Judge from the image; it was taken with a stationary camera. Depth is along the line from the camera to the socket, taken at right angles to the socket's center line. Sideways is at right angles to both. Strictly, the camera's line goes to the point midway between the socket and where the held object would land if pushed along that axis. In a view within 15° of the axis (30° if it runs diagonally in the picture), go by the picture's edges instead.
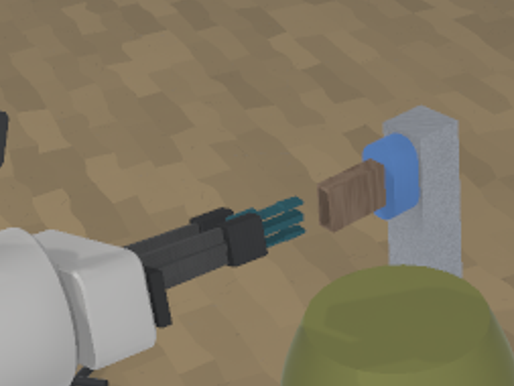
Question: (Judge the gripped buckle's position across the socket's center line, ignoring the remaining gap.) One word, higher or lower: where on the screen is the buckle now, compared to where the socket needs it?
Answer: higher

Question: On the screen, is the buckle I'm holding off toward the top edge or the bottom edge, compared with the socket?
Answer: top

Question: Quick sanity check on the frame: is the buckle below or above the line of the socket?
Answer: Above

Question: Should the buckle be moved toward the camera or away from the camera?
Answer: toward the camera

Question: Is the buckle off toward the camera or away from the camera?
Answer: away from the camera

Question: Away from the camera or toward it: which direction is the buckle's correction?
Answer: Toward the camera.

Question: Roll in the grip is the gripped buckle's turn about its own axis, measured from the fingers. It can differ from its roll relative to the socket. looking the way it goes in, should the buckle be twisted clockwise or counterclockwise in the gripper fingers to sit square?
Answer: counterclockwise

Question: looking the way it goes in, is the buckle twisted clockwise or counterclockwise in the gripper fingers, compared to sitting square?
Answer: clockwise

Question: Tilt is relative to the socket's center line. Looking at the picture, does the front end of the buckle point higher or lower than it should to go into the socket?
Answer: lower

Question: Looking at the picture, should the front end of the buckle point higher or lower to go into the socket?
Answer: higher
